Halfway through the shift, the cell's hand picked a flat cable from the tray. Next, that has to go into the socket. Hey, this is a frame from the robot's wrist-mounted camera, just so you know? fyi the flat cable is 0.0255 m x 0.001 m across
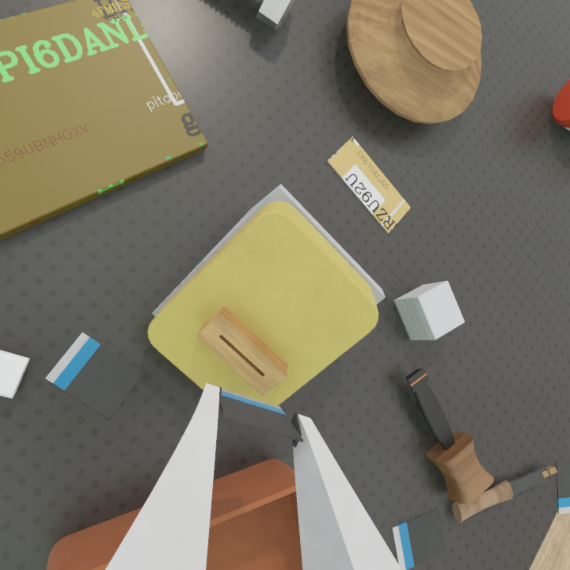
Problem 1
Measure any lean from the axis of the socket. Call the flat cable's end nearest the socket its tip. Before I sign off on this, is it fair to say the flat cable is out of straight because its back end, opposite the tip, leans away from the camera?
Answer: No

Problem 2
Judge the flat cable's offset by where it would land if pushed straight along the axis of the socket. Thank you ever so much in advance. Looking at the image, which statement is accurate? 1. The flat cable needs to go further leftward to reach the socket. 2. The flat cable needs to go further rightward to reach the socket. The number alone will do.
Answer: 1

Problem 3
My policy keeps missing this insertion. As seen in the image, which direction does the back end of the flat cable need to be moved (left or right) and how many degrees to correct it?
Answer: Left, 11.4 degrees

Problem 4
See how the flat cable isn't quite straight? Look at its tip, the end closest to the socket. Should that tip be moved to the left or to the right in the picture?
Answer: Right

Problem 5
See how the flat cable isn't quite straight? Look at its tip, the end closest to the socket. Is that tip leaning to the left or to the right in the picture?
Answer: Left

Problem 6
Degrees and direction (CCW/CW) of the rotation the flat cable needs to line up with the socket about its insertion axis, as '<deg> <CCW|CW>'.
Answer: 23.5 CW

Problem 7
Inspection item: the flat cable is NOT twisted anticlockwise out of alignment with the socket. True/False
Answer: False

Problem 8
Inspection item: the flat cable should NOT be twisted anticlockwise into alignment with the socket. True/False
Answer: True
